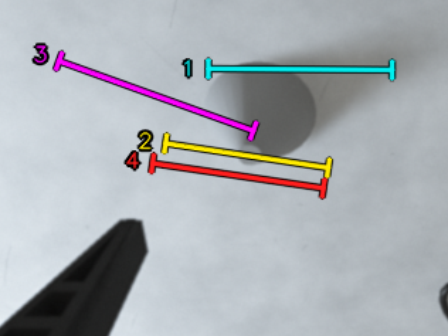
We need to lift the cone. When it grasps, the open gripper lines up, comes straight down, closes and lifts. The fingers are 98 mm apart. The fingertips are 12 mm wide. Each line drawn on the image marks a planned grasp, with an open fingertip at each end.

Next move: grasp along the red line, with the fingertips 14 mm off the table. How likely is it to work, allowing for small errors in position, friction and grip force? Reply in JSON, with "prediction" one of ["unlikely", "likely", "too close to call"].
{"prediction": "unlikely"}
